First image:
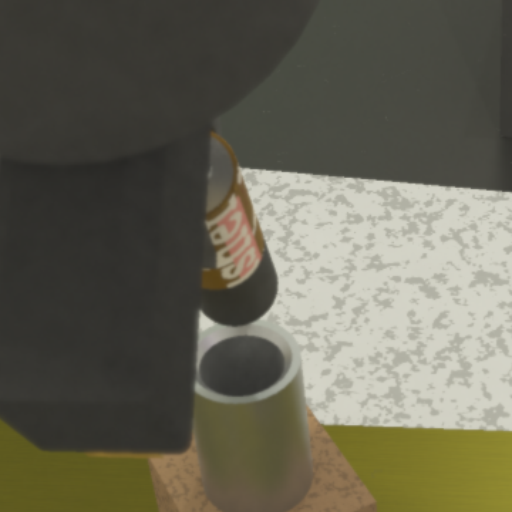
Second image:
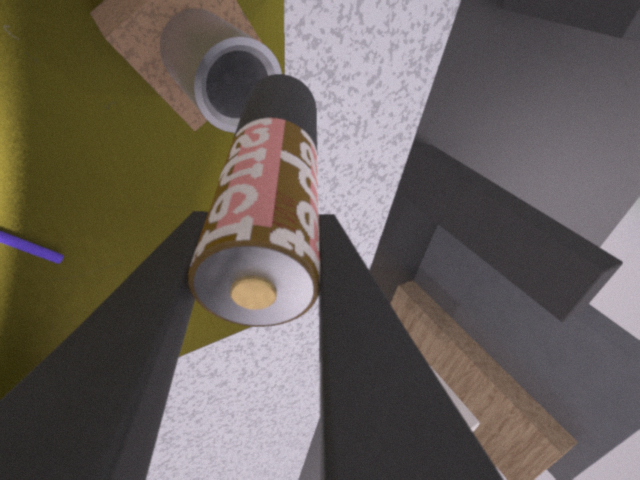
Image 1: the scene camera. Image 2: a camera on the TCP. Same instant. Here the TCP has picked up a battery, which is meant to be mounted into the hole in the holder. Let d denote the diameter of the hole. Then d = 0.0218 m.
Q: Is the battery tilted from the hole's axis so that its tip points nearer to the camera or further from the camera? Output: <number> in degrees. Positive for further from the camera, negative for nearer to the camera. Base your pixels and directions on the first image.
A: 29
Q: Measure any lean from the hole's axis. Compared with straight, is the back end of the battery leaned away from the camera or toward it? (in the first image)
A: Toward the camera
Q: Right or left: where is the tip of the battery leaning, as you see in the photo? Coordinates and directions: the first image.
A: right
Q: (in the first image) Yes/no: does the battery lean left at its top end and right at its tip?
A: yes
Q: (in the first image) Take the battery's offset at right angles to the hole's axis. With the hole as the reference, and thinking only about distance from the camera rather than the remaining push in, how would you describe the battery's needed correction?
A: Closer to the camera
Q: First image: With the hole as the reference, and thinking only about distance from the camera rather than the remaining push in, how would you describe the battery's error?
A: Further from the camera than the target
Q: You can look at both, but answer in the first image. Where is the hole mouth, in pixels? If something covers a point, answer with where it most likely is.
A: (240, 359)
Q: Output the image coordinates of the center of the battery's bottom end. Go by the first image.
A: (235, 286)
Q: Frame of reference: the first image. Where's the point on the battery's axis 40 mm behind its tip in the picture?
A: (209, 228)
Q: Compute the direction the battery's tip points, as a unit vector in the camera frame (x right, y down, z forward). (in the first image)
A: [0.16, 0.35, 0.93]
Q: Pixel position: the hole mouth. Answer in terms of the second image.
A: (240, 88)
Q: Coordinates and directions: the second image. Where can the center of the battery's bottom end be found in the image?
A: (281, 109)
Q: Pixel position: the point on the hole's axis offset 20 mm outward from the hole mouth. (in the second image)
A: (266, 110)
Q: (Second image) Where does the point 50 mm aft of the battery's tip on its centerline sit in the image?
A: (265, 213)
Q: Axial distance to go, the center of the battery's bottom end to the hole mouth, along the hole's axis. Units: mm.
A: 20.7 mm
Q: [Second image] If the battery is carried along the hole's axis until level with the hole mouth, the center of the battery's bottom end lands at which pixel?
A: (254, 87)
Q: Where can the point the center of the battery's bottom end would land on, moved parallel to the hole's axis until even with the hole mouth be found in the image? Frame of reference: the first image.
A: (244, 346)
